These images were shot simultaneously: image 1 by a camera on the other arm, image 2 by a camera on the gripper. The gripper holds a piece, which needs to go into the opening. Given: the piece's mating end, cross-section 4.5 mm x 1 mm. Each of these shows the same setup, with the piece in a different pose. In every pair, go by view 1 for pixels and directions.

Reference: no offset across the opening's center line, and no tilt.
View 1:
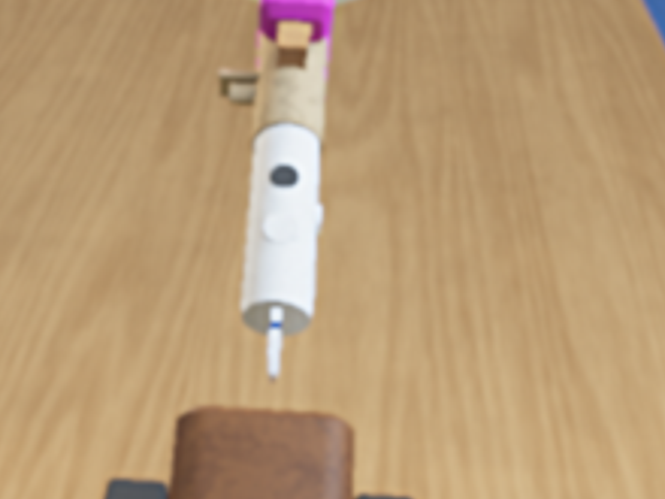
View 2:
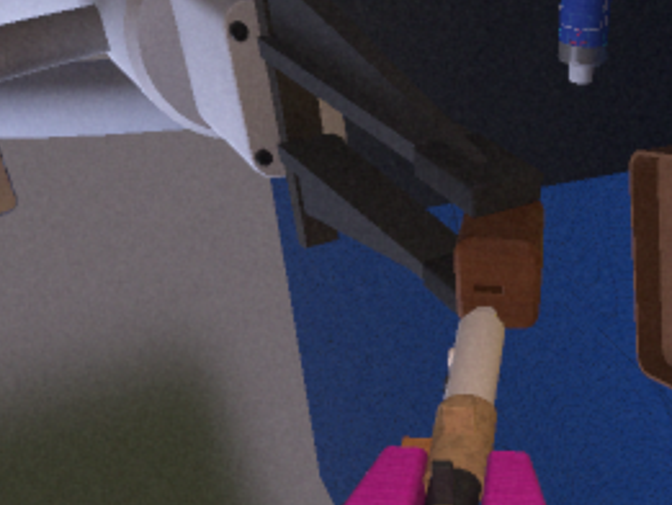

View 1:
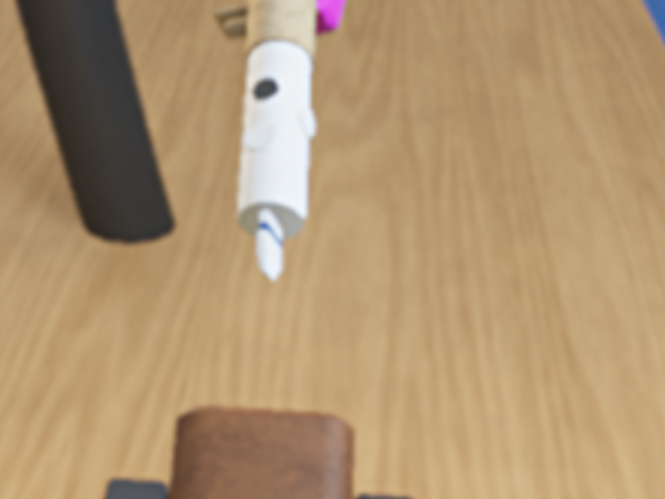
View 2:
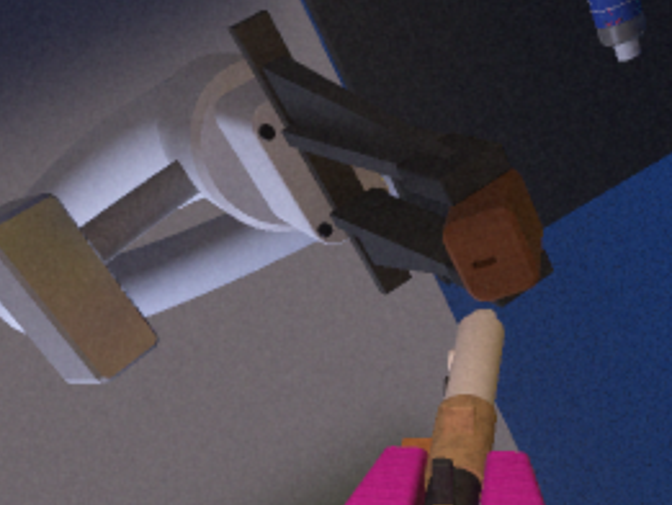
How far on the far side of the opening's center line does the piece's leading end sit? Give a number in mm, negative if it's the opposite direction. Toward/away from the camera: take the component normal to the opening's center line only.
3
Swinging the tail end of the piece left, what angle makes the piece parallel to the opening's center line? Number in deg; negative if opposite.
-1
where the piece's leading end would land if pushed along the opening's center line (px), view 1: (257, 440)

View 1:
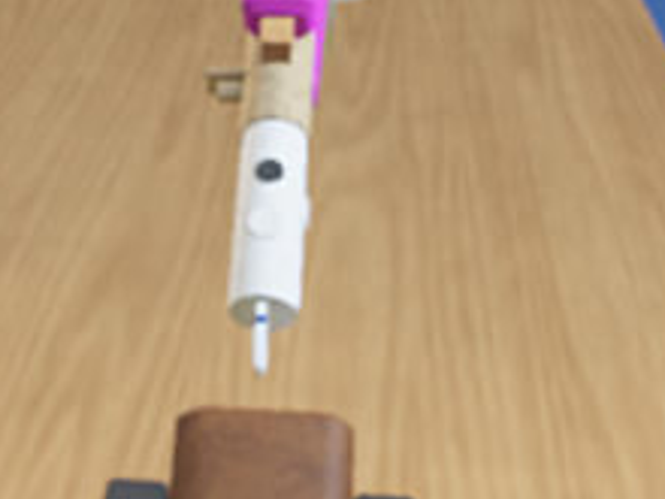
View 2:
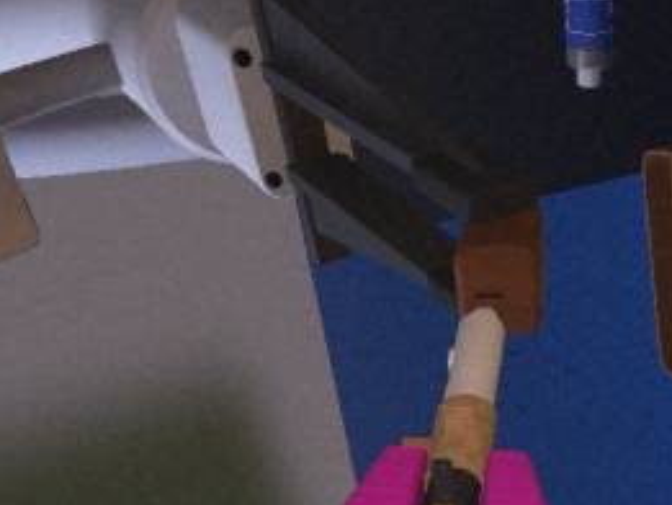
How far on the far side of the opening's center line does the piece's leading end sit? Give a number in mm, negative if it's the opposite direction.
0
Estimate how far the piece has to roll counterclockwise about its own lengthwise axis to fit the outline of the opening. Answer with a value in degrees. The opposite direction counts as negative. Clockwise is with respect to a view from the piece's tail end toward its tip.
4
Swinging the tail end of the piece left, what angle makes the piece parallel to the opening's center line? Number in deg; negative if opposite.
0
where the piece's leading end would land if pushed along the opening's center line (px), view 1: (255, 429)
